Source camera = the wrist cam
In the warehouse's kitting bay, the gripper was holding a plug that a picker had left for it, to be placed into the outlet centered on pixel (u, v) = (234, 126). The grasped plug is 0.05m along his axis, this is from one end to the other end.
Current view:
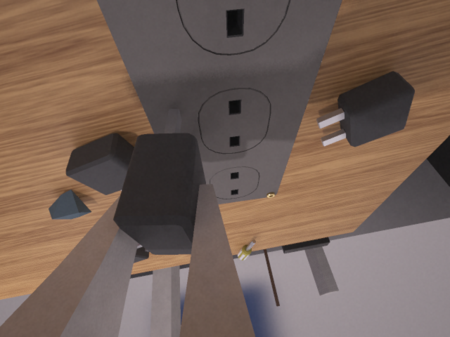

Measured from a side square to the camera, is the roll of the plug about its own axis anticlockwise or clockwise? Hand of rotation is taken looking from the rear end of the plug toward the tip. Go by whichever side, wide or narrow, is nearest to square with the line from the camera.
Anticlockwise
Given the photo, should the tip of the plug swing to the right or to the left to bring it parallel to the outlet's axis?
Left
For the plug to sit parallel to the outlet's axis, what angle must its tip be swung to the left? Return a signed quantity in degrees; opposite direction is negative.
8
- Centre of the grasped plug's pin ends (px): (180, 132)
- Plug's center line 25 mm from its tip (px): (174, 178)
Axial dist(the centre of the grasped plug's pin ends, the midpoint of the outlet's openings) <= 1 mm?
Yes
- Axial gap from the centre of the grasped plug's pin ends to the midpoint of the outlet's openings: 0.4 mm
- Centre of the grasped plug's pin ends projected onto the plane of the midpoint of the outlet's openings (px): (180, 131)
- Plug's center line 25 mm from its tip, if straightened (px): (182, 177)
